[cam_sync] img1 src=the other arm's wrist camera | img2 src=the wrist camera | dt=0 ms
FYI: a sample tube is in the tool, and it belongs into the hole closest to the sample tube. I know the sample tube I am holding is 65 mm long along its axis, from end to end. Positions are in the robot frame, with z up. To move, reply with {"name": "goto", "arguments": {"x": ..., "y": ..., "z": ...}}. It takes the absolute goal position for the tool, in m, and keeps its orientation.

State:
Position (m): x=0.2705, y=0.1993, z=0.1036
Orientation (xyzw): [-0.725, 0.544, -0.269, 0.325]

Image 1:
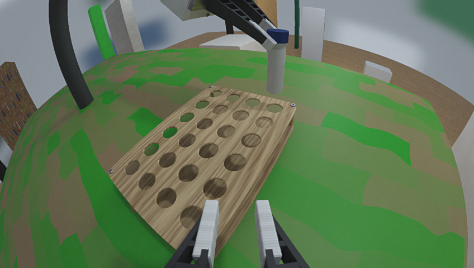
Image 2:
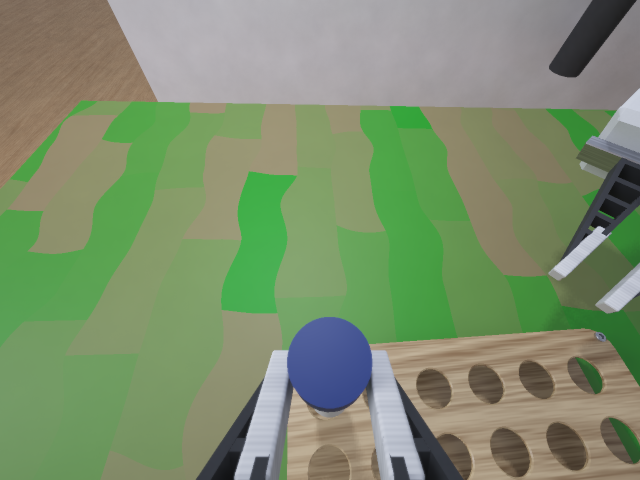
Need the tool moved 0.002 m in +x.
{"name": "goto", "arguments": {"x": 0.2725, "y": 0.1993, "z": 0.1036}}
